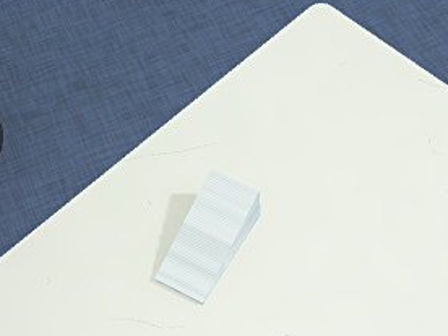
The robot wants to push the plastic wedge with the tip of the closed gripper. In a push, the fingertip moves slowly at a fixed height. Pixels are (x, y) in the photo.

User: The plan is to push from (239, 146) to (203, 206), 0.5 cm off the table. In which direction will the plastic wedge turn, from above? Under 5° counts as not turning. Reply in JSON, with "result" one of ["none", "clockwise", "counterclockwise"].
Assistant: {"result": "counterclockwise"}

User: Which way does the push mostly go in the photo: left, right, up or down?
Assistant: down
